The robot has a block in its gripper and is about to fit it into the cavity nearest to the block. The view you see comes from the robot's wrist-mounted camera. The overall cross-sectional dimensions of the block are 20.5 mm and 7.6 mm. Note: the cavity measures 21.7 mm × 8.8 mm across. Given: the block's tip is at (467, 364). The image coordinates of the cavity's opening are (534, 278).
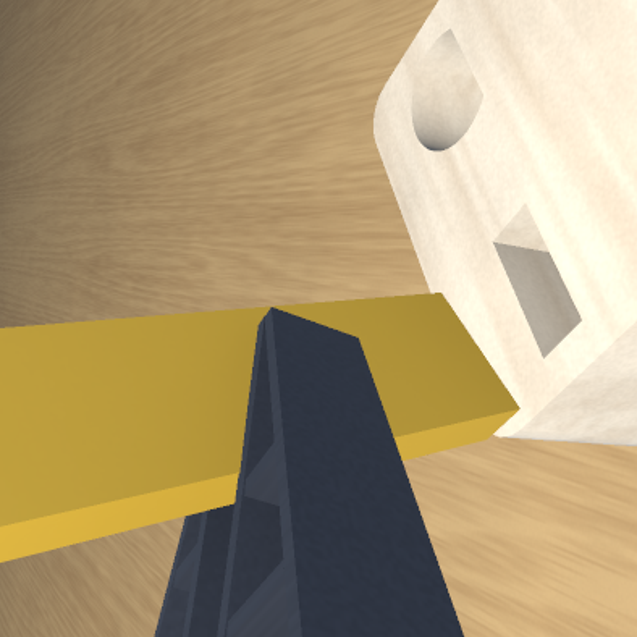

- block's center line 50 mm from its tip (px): (180, 410)
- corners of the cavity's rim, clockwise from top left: (525, 202), (582, 320), (543, 358), (492, 241)
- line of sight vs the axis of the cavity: 50 deg
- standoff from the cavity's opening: 6 mm
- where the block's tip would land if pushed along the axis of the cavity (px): (498, 367)
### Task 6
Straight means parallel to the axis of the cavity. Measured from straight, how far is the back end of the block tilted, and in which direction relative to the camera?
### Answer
16°, toward the camera
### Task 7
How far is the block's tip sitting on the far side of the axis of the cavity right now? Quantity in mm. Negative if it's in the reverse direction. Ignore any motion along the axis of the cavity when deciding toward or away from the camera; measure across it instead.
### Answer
5
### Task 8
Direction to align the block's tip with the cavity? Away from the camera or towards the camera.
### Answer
towards
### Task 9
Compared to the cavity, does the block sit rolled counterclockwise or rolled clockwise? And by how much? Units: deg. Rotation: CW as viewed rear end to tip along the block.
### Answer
counterclockwise, 1 deg
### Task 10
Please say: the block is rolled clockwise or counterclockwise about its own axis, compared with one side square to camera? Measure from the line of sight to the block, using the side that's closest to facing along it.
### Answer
counterclockwise
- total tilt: 18 deg
